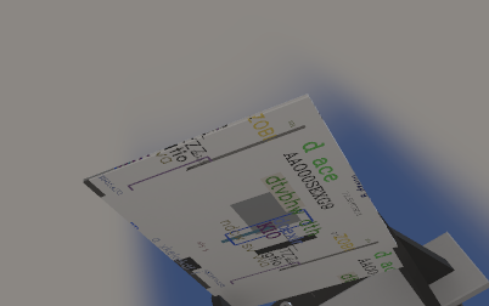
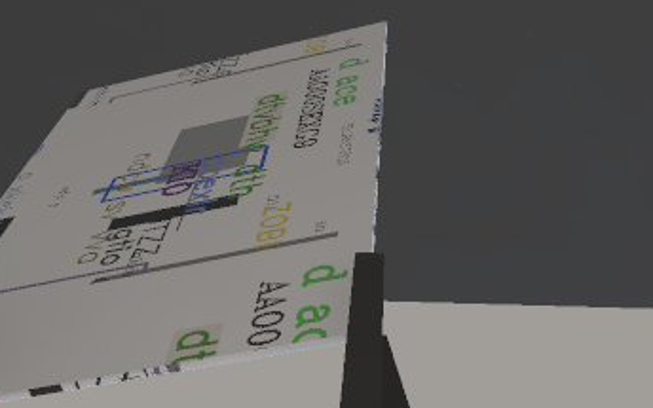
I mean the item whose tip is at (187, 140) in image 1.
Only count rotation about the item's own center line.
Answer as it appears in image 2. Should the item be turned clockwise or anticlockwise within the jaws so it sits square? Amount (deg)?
Clockwise, 15°

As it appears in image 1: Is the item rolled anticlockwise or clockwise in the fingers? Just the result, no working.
Clockwise

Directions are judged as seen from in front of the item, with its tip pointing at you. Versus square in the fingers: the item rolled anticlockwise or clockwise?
Clockwise

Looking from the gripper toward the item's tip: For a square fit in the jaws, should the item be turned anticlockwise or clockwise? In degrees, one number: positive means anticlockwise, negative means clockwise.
-15
